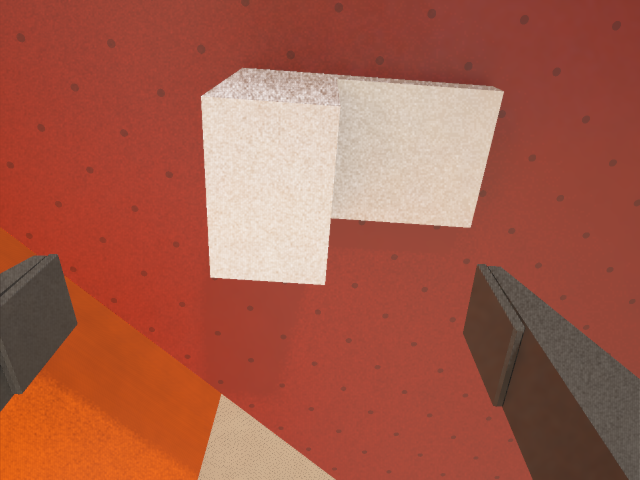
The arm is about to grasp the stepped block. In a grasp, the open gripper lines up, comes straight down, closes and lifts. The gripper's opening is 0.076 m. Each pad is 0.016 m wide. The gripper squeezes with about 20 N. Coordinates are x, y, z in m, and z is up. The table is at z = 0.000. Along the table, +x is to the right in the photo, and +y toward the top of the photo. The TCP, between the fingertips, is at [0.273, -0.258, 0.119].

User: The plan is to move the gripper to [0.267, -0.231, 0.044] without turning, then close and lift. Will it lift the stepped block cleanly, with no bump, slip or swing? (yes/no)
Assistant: yes

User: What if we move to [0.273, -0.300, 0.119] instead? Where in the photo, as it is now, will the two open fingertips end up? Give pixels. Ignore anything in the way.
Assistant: [113, 441] and [438, 450]

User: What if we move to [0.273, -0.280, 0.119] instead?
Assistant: [96, 377] and [453, 386]
